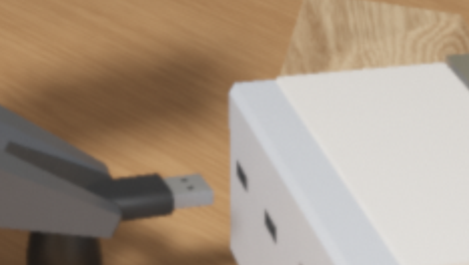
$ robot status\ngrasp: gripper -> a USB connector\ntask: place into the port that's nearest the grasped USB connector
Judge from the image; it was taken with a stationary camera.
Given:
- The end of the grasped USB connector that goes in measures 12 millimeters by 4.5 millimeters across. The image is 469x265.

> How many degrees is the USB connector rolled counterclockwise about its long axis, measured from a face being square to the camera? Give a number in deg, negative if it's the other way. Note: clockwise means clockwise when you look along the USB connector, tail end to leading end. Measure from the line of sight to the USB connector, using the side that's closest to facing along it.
-27
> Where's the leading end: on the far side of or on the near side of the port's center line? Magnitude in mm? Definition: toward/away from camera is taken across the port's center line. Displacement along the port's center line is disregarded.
Hard to tell from this view: somewhere between 7.0 mm to the near side and 4.0 mm to the far side. I'd look again from closer, or from another side.
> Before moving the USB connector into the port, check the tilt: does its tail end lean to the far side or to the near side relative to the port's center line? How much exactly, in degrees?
7 degrees to the near side
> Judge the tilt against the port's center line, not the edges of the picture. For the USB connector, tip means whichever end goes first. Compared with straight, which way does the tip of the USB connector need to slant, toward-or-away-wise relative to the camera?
Toward the camera
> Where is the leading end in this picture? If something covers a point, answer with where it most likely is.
[206, 188]
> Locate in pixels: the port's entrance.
[241, 175]
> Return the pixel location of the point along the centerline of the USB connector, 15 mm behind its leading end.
[154, 195]
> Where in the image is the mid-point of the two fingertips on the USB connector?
[111, 201]
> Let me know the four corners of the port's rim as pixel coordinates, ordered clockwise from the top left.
[236, 157], [247, 176], [247, 193], [236, 174]
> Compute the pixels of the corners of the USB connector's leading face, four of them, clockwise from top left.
[199, 172], [213, 190], [213, 205], [199, 187]
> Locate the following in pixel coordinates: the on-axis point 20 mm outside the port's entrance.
[171, 183]
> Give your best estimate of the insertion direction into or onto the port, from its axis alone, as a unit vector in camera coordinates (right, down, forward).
[0.94, -0.11, 0.33]
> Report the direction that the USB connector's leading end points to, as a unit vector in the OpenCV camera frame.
[0.89, -0.12, 0.44]
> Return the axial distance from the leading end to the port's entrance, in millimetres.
10.0
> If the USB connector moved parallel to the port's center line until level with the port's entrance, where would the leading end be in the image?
[241, 185]
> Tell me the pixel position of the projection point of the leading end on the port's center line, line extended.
[206, 179]
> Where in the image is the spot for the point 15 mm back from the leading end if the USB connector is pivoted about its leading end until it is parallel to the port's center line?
[153, 194]
